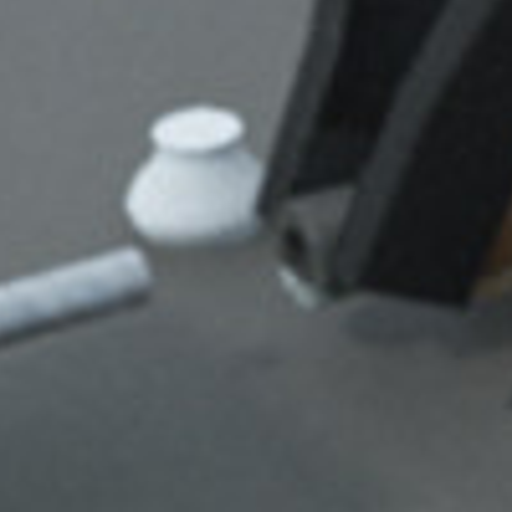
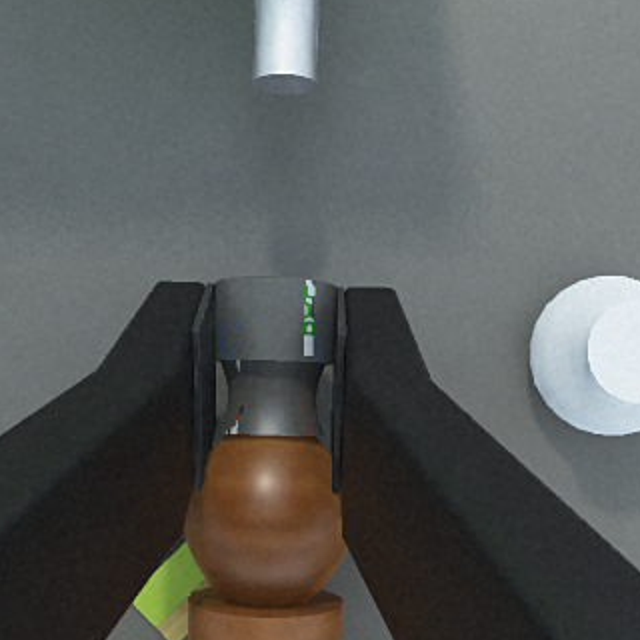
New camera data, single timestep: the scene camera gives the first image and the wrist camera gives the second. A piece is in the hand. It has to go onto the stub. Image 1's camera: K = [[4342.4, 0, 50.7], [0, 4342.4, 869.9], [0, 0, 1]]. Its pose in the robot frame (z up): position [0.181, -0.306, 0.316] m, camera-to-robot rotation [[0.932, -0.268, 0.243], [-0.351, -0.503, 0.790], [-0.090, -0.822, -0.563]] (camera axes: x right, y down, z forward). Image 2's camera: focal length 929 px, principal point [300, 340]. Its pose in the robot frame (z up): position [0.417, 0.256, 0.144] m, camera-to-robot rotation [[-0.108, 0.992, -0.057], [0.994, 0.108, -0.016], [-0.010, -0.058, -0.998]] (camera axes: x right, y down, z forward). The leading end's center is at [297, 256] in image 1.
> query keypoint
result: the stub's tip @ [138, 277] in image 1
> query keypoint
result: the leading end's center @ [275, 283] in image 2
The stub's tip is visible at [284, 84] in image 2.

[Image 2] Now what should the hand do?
Move the piece 4.1 mm nearer to the camera. Then push it straight on.
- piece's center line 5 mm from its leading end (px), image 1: [326, 247]
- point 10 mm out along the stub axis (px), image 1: [198, 259]
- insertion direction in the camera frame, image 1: [-0.90, 0.31, -0.31]
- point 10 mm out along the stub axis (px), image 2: [282, 157]
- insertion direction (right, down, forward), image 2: [0.03, -1.00, 0.06]
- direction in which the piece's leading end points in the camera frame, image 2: [0.03, -1.00, 0.06]
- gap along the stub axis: 26.5 mm
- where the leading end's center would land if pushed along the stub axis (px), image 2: [281, 94]
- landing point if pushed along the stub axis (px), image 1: [142, 302]
